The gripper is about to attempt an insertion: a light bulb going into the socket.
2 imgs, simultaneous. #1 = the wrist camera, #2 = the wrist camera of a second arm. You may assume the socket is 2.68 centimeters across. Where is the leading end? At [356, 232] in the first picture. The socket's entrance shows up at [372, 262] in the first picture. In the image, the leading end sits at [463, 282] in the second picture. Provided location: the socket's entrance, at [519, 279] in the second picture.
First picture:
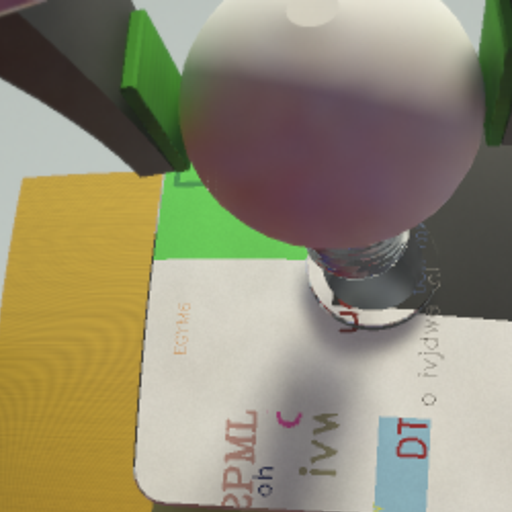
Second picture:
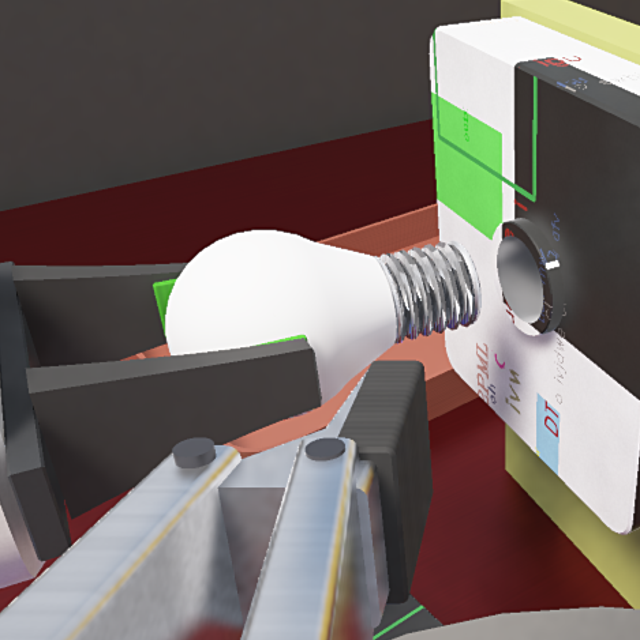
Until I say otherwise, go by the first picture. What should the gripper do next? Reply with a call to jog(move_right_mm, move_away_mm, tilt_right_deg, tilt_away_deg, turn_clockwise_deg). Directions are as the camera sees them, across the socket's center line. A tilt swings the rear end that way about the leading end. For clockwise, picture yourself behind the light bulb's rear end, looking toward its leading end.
jog(3.9, -2.1, 3, -1, 0)
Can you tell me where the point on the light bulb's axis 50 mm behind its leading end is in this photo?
[336, 124]
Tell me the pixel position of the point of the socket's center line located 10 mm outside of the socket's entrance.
[372, 249]
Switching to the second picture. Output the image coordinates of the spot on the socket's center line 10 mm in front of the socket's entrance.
[490, 288]
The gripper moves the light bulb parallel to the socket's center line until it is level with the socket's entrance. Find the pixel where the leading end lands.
[512, 269]
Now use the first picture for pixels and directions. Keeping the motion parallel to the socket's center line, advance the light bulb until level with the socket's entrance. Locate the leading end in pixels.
[357, 255]
